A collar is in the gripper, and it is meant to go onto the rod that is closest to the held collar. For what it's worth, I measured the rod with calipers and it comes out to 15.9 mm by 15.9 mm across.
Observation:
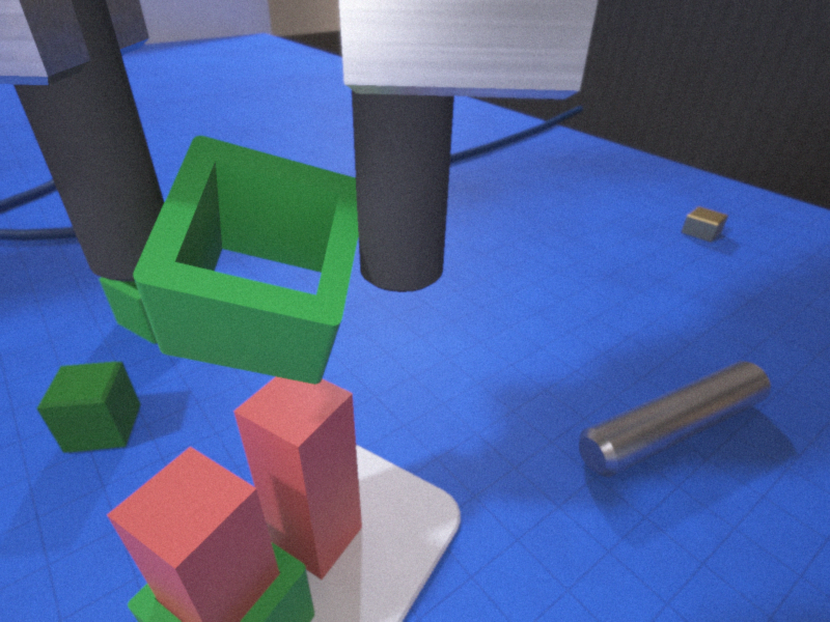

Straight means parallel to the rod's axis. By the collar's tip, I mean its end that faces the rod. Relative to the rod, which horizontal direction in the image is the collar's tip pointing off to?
Left
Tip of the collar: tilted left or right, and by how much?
Left by 7°
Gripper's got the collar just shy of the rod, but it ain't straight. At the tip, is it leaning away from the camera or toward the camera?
Away
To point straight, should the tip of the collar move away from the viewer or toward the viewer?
toward
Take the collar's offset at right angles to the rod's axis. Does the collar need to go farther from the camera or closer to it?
Farther from the camera, by 2.1 mm.
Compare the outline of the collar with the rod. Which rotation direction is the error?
Counterclockwise
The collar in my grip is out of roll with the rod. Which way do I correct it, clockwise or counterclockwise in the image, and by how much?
Clockwise, by 29°.
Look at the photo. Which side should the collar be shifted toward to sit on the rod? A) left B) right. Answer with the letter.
B
